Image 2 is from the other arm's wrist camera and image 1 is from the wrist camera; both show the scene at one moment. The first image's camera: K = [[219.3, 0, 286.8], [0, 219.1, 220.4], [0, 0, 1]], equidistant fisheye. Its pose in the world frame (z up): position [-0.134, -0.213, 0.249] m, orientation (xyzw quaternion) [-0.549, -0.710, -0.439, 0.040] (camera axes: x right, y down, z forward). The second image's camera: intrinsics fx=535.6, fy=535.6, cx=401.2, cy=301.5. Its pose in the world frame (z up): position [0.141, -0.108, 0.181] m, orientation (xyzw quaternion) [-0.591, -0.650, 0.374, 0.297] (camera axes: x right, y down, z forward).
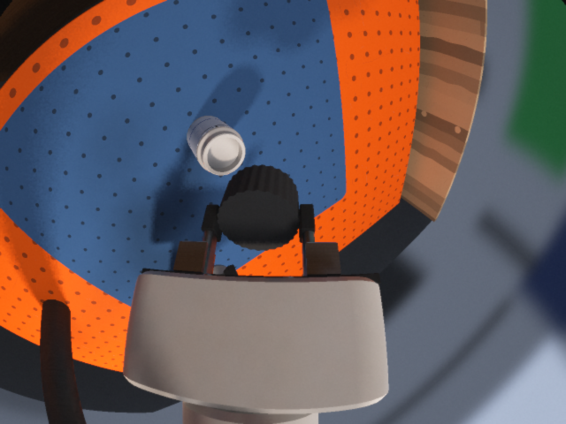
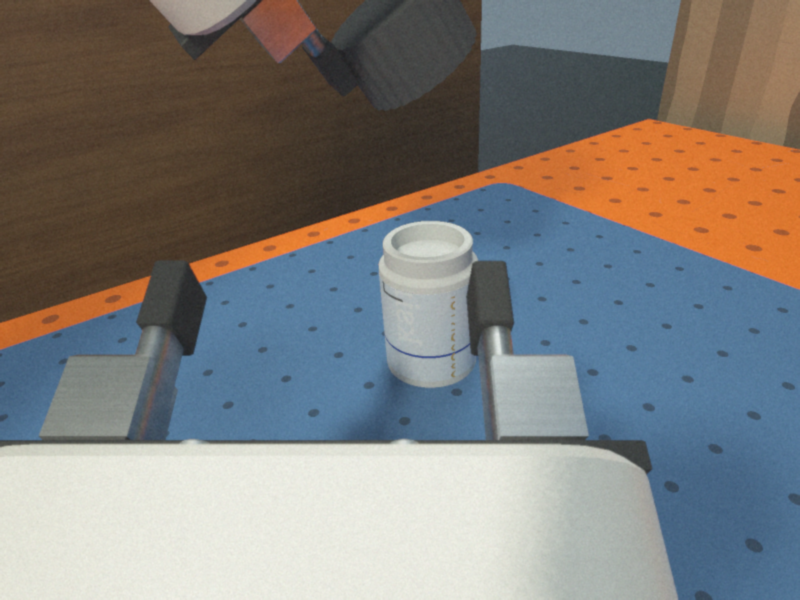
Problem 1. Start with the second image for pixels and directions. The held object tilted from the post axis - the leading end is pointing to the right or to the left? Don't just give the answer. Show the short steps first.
Leading end at [421, 67]
20 mm back along its center line: [392, 21]
If it were straight, that would be at [419, 8]
The difference has a component of 27.6 px to the left
At about 2.75 px/mm, that's 27.6 / 2.75 = 10.0 mm
Its back end leans asin(10.0 / 20) = 30° that way, so its leading end points to the right
Final answer: Right
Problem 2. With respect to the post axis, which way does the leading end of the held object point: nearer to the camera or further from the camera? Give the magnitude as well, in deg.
13 degrees further
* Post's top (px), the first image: [225, 155]
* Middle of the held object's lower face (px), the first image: [261, 196]
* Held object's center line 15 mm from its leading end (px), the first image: [259, 211]
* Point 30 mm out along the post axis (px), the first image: [237, 168]
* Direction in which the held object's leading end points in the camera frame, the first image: [0.00, -0.68, 0.73]
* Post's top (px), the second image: [427, 239]
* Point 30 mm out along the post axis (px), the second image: [425, 176]
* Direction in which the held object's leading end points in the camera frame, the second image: [0.55, 0.58, 0.60]
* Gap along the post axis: 73.8 mm
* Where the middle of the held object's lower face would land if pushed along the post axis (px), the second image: [427, 240]
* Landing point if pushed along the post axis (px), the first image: [225, 155]
